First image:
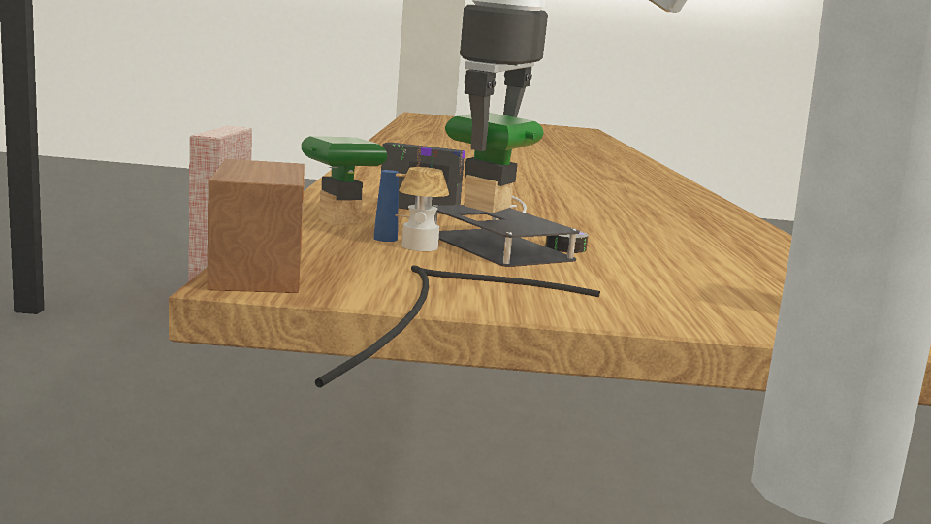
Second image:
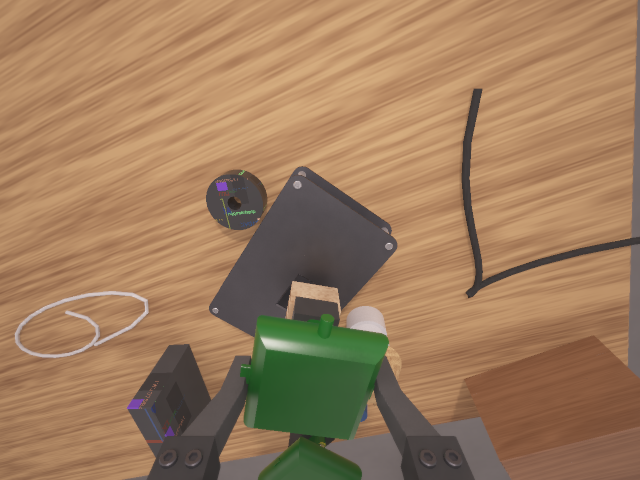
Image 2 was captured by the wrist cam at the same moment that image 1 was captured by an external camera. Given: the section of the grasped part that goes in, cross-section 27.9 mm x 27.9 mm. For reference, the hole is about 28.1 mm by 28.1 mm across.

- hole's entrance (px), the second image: (305, 300)
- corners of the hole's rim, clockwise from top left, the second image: (299, 275), (335, 297), (311, 324), (276, 304)
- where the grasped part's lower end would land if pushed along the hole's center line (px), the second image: (312, 294)
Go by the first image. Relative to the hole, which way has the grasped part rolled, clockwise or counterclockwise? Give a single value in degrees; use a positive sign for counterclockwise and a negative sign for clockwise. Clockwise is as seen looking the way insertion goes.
23.0
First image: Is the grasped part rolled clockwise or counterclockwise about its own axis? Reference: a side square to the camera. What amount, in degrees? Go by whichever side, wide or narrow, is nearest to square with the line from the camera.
clockwise, 30.9°
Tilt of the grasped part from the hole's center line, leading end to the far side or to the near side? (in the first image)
far side
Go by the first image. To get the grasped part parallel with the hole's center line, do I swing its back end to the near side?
no
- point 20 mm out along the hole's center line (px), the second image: (302, 320)
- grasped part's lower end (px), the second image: (310, 302)
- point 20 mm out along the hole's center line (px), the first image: (483, 192)
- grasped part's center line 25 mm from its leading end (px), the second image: (310, 327)
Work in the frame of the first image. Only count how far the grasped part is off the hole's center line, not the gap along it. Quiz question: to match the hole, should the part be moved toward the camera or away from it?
Away from it
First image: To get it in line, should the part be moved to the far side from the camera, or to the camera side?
To the far side from the camera, 5.9 mm.
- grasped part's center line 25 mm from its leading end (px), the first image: (490, 176)
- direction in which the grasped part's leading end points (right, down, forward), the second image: [0.00, -0.43, 0.90]
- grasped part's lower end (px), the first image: (487, 206)
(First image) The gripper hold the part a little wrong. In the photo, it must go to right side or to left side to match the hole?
Left side
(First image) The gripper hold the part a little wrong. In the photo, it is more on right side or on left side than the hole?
Right side
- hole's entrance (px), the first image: (481, 216)
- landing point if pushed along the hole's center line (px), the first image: (486, 218)
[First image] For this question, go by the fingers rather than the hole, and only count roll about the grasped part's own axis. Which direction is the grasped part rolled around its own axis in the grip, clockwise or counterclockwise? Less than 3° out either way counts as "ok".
clockwise
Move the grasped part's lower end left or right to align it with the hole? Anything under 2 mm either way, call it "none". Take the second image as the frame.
left
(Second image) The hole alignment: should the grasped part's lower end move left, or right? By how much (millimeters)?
left, 3.5 mm
